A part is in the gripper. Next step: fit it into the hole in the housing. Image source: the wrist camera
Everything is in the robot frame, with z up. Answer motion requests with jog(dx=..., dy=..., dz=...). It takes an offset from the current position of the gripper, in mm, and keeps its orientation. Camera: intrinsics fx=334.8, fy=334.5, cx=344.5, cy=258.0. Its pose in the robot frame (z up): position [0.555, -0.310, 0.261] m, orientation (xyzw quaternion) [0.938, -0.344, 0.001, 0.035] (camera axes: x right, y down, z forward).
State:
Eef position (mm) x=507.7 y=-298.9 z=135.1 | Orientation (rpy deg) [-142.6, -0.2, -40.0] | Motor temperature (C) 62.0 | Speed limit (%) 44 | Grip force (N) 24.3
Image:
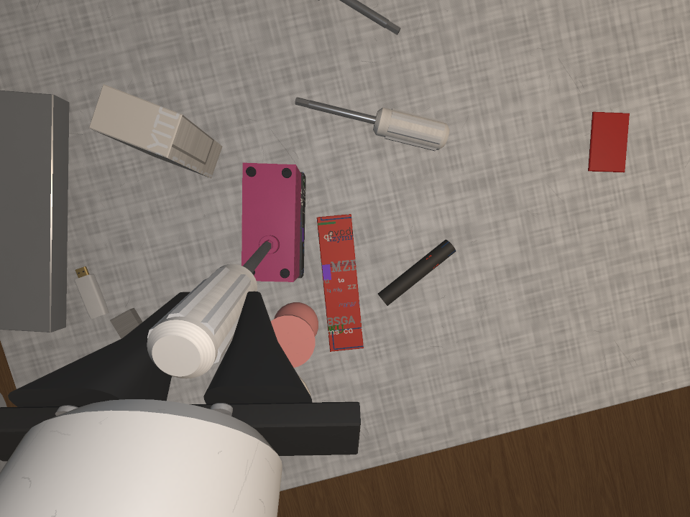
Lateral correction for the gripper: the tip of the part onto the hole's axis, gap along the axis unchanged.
jog(dx=0.2, dy=0.2, dz=0.0)
